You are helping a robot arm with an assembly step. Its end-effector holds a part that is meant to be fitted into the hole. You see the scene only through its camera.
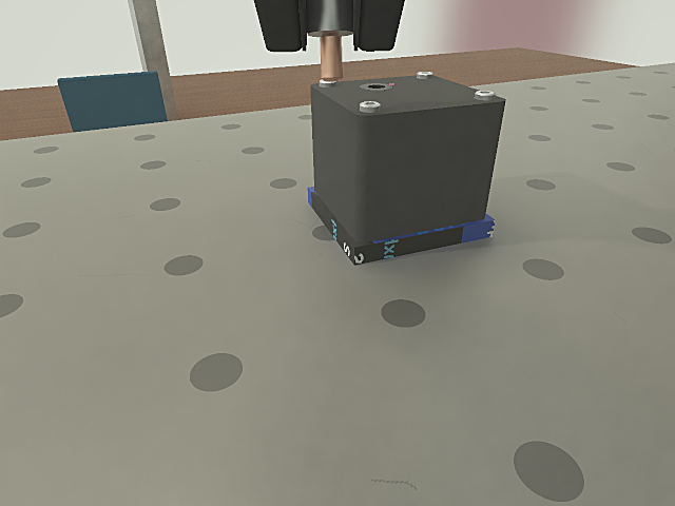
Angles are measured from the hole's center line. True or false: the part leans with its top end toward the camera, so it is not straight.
False
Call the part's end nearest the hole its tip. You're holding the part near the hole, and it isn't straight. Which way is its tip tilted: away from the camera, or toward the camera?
toward
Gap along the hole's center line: 9.2 mm
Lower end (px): [332, 81]
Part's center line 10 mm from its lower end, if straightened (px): [331, 38]
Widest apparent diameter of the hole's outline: 18 px
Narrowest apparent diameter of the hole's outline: 4 px
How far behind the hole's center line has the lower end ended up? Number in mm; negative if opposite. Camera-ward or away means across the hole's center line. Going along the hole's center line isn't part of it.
-40.3
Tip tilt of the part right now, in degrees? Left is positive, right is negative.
-2°
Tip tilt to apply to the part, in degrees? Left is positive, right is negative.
+2°
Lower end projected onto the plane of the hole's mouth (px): [332, 117]
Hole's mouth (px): [376, 86]
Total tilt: 13°
